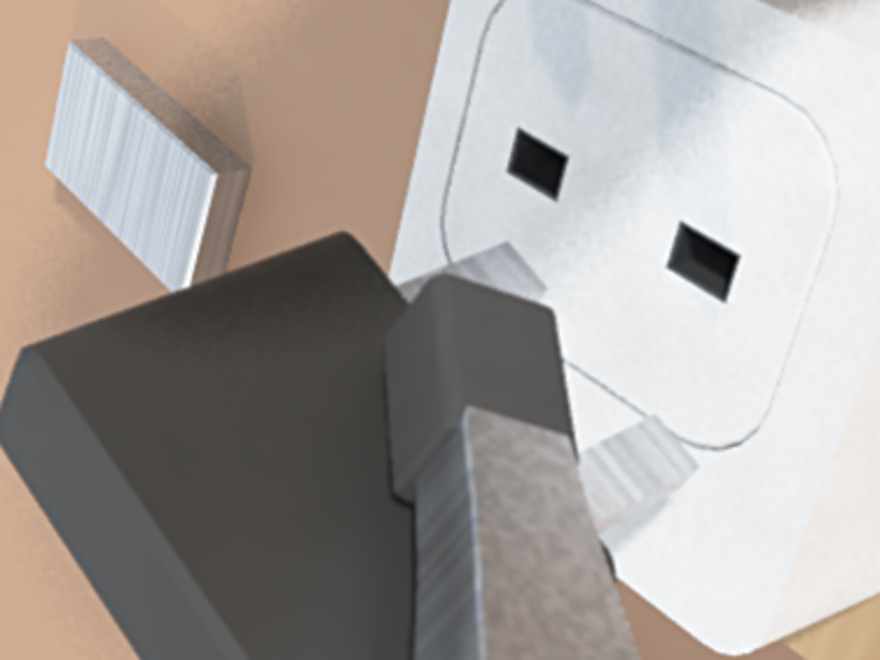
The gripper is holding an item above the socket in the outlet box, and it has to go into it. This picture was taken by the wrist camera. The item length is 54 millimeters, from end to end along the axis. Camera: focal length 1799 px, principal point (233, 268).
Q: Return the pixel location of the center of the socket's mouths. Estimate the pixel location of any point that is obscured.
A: (616, 211)

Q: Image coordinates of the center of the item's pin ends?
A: (595, 360)

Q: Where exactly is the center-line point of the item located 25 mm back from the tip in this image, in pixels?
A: (403, 450)

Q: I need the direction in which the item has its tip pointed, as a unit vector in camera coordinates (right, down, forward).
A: [0.78, -0.28, 0.56]

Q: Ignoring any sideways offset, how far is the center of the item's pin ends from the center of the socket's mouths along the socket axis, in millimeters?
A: 7 mm

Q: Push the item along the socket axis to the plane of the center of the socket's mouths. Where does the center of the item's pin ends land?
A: (646, 346)

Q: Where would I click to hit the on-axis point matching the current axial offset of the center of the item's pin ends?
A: (564, 222)

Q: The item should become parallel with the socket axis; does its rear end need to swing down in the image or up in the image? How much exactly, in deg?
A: 7° up

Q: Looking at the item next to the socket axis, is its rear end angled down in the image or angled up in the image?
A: Down

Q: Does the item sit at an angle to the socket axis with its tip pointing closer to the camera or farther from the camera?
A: Closer

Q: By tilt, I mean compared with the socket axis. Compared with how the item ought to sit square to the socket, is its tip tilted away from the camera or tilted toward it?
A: Toward it

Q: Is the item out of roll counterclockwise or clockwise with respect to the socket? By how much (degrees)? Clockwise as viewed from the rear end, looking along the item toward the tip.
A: 22° clockwise

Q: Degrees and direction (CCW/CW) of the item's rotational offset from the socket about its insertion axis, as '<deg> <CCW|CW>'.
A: 22 CW
